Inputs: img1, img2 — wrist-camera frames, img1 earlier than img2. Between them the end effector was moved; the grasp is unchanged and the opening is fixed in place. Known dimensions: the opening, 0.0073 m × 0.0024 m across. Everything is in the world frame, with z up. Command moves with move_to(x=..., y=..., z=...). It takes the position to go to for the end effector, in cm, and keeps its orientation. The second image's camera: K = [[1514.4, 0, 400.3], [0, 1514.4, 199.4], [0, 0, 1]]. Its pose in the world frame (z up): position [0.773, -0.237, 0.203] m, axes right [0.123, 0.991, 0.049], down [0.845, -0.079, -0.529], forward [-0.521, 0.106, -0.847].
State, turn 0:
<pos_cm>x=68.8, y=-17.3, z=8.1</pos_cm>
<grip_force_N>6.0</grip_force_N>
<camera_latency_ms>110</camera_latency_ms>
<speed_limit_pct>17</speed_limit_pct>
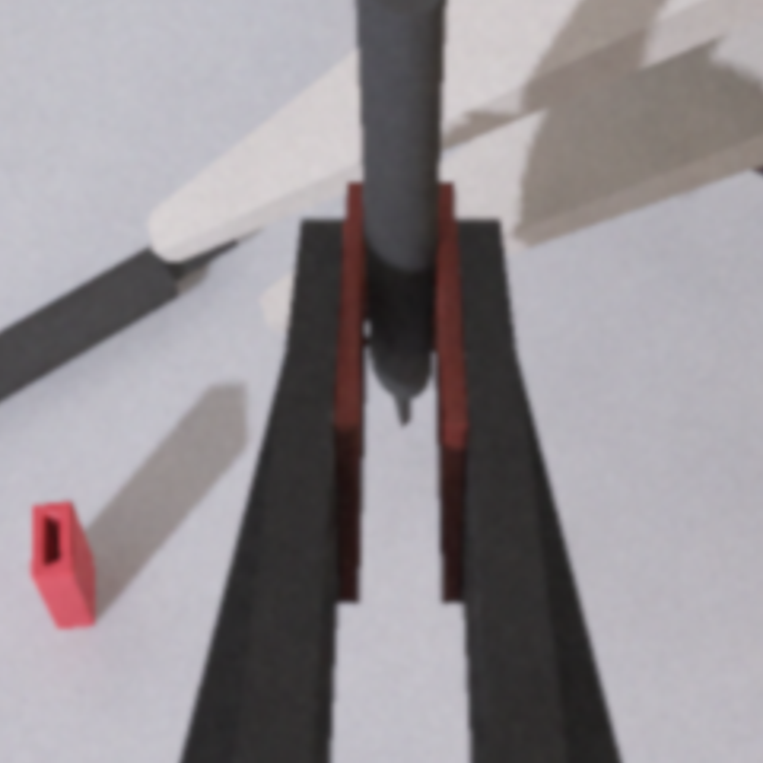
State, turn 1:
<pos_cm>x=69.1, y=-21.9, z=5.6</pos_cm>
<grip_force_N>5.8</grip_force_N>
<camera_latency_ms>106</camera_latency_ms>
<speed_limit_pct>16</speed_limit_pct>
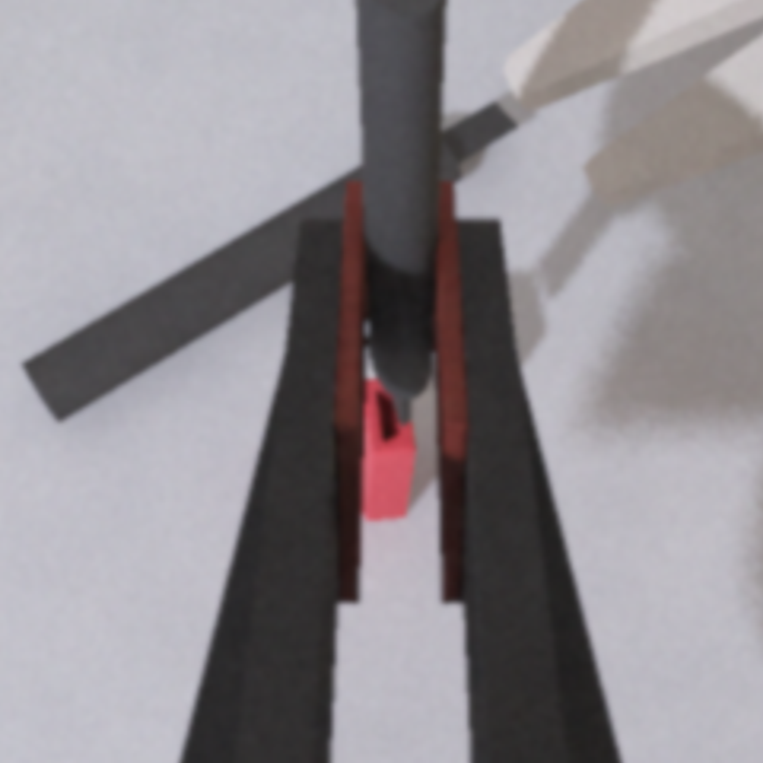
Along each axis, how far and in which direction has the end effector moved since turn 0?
x=0.3, y=-4.6, z=-2.5
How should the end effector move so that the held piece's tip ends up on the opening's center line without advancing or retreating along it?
move_to(x=69.1, y=-22.0, z=5.6)
